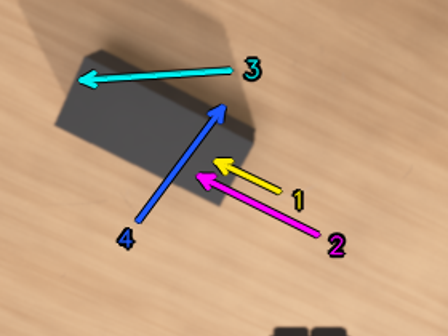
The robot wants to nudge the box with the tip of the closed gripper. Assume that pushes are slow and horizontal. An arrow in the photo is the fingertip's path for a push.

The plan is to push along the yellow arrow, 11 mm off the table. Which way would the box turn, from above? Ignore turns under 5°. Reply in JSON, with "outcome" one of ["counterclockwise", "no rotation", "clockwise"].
{"outcome": "no rotation"}
